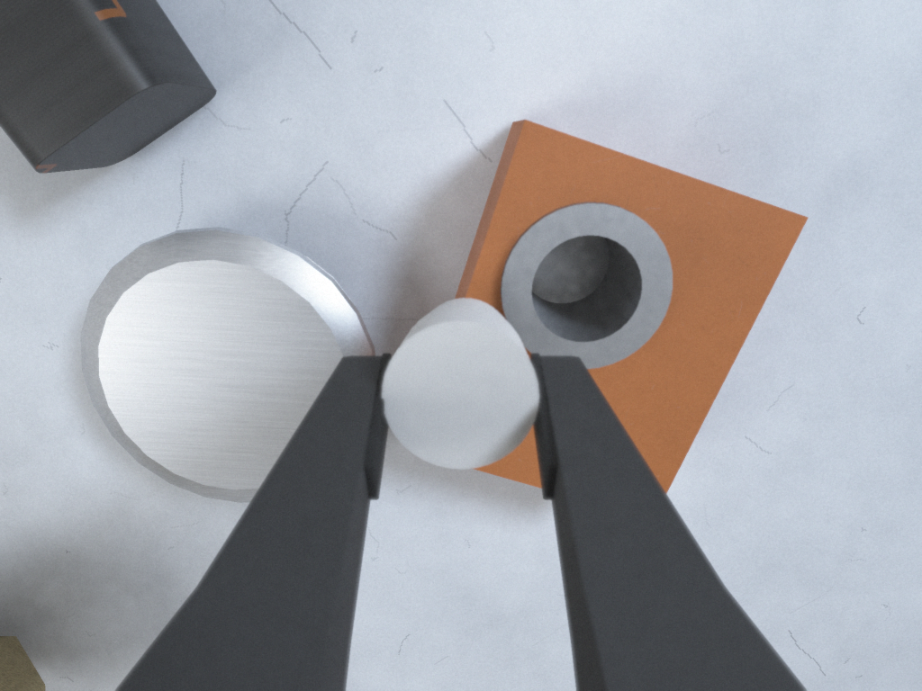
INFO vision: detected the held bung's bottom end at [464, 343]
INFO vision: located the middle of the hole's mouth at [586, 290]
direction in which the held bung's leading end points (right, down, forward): [0.03, -0.27, 0.96]
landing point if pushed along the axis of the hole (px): [465, 327]
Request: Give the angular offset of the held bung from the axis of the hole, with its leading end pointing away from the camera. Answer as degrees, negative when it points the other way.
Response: 4
